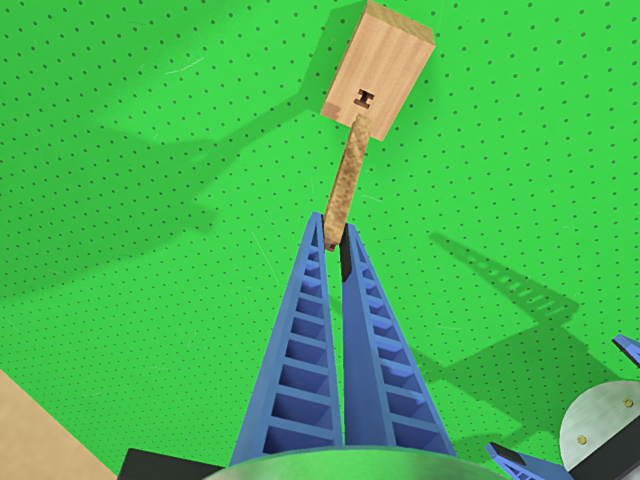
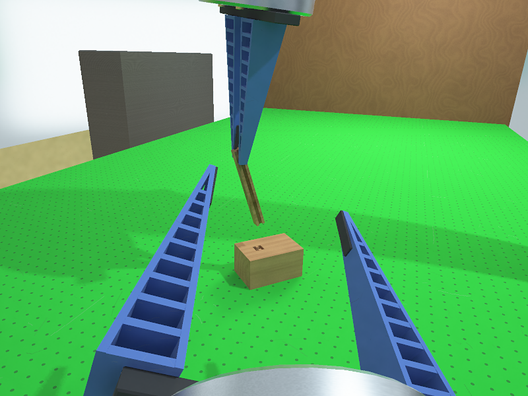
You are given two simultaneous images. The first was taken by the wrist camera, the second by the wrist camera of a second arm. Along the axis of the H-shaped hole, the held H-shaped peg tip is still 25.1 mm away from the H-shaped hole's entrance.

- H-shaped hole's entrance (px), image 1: (363, 99)
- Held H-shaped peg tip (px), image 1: (362, 121)
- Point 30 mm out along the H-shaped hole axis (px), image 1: (360, 125)
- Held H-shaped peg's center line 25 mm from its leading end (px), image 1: (351, 160)
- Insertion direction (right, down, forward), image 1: [0.14, -0.59, 0.79]
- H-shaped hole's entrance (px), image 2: (258, 247)
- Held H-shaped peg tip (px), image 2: (259, 222)
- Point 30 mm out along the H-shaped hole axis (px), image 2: (258, 217)
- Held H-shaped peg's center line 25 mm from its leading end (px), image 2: (251, 198)
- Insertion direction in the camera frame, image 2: [-0.02, 0.94, 0.35]
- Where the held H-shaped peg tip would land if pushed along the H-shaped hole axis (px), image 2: (258, 248)
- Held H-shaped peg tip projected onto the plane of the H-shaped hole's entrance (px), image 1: (365, 100)

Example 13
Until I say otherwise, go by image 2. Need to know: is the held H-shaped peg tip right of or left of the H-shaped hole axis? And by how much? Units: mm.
0.4 mm right

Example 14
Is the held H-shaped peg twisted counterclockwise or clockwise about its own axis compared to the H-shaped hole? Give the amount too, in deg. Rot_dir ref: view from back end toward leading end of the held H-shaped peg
1° clockwise

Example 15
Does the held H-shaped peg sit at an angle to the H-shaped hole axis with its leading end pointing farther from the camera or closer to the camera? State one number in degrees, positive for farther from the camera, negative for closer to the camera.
+7

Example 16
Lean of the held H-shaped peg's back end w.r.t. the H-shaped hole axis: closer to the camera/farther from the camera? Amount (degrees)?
7° closer

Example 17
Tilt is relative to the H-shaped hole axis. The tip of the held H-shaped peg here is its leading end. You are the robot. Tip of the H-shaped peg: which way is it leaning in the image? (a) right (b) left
a

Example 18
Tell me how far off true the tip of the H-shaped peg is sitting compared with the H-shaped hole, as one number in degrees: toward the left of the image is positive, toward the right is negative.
-15°
